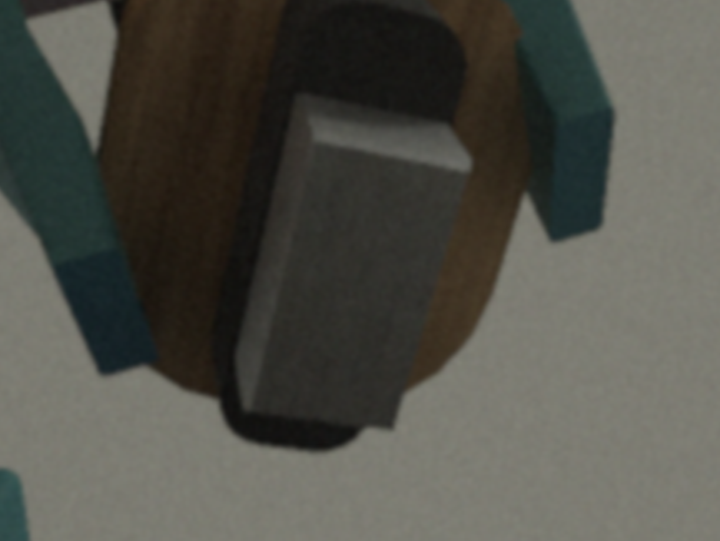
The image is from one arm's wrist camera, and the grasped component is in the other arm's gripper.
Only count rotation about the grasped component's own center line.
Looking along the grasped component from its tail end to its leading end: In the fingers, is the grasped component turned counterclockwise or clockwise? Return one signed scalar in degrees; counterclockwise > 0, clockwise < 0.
26
